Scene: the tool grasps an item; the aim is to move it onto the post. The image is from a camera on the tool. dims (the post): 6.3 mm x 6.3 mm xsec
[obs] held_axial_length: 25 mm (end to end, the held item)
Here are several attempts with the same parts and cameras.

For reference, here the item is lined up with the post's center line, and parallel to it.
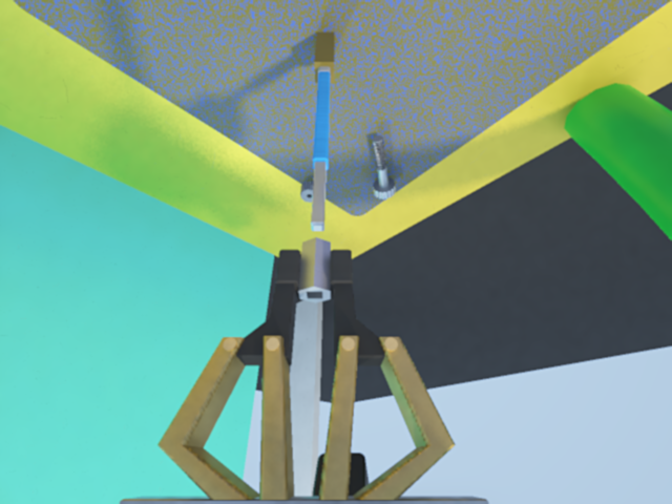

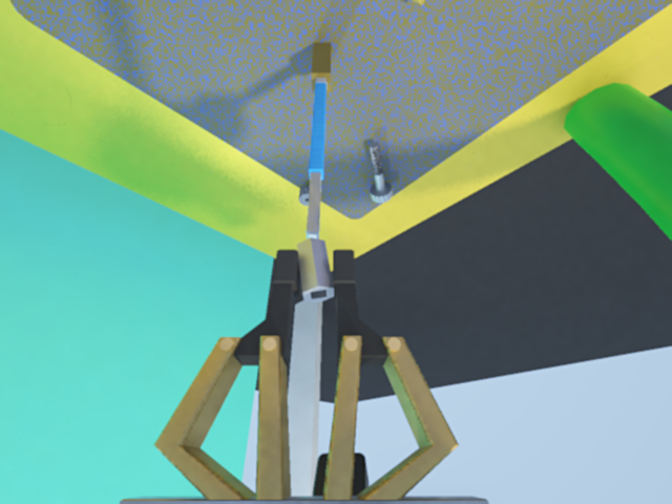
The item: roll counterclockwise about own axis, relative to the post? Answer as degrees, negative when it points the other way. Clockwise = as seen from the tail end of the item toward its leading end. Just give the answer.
0
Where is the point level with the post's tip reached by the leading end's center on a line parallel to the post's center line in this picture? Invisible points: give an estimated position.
(312, 226)
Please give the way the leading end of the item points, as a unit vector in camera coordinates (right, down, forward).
[-0.17, -0.81, 0.57]

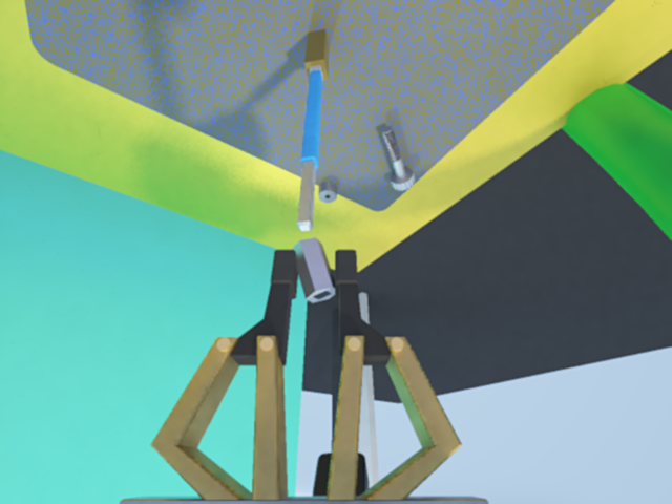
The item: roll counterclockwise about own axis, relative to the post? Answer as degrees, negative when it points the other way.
12
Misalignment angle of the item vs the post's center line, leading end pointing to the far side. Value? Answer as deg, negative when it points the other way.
-4
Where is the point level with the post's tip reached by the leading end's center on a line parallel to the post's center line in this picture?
(307, 228)
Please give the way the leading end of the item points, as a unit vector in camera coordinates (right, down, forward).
[-0.31, -0.84, 0.45]

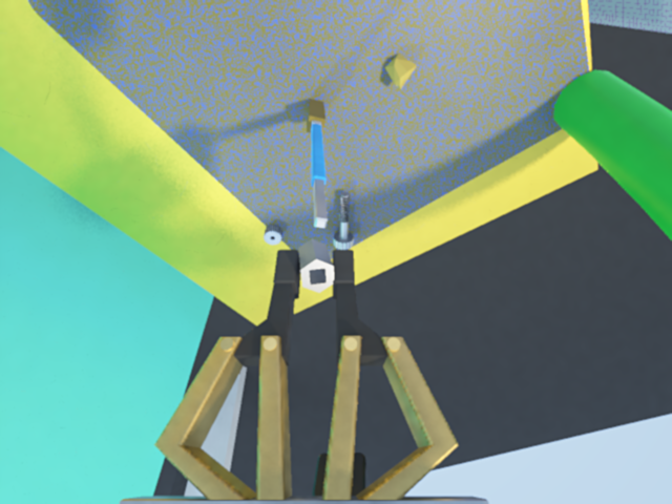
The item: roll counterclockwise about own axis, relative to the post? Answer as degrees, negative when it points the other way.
15
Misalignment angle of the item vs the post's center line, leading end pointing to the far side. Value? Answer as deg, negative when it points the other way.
19
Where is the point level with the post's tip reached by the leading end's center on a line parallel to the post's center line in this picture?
(312, 219)
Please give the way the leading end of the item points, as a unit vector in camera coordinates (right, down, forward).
[-0.15, -0.36, 0.92]

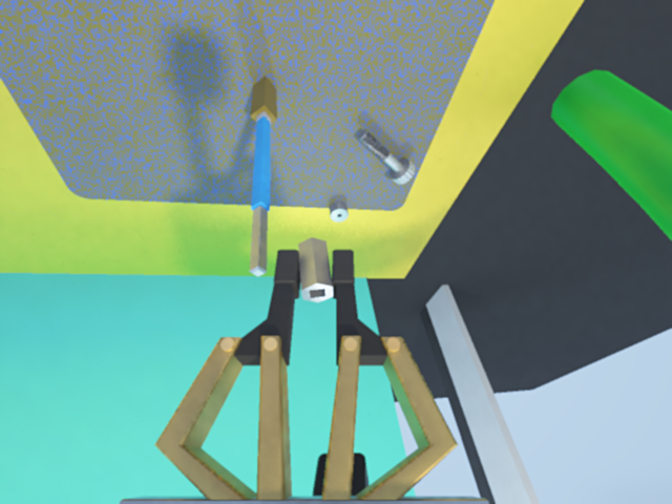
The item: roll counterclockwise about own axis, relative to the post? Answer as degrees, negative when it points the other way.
-32
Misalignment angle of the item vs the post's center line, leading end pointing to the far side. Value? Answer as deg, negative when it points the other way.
0
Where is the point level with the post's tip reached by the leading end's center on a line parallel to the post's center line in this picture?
(312, 244)
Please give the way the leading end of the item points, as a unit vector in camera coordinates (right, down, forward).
[-0.13, -0.77, 0.62]

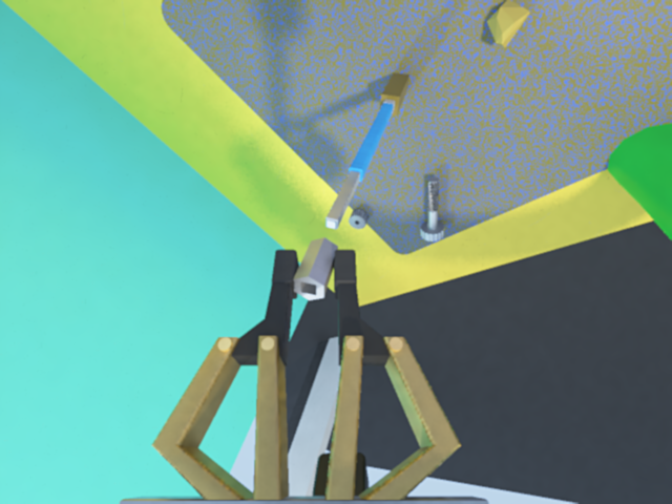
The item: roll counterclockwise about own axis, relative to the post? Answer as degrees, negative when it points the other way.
0
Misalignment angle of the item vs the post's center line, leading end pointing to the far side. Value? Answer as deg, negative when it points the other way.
6
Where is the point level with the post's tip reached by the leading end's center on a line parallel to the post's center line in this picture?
(335, 226)
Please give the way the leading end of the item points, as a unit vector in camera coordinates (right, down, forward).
[0.23, -0.65, 0.72]

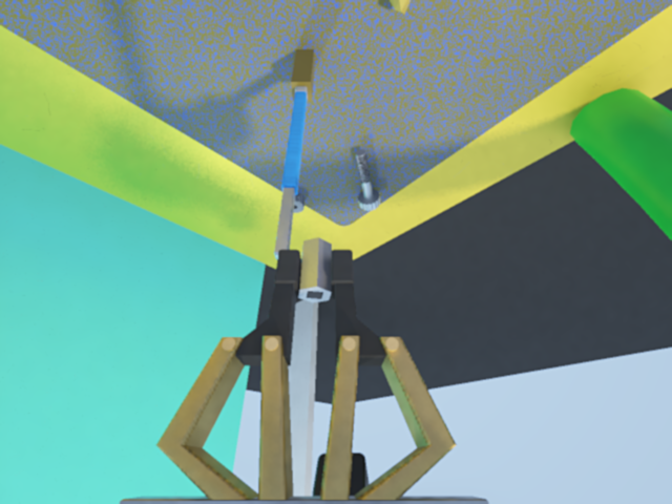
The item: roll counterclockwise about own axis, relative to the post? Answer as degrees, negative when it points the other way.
-10
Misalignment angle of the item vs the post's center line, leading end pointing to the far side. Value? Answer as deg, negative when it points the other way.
0
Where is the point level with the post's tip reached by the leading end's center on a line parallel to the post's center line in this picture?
(316, 246)
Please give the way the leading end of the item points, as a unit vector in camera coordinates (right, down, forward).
[0.00, -0.82, 0.58]

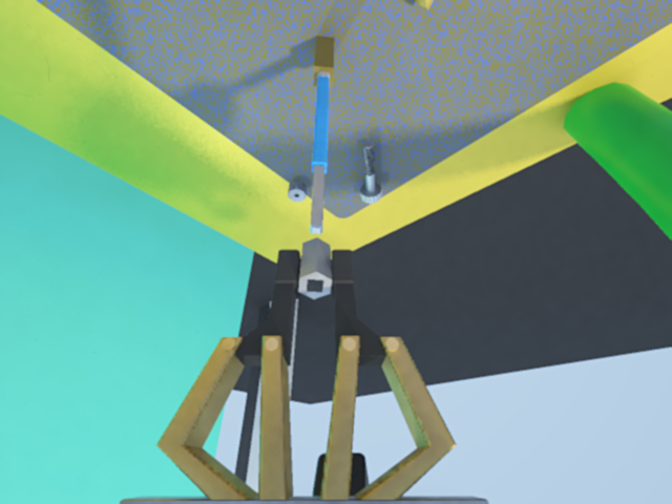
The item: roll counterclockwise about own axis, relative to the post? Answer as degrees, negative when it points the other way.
-2
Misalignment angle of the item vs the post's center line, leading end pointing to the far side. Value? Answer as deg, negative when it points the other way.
19
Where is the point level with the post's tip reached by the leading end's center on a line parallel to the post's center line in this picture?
(316, 228)
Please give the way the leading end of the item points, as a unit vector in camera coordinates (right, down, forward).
[-0.04, -0.58, 0.81]
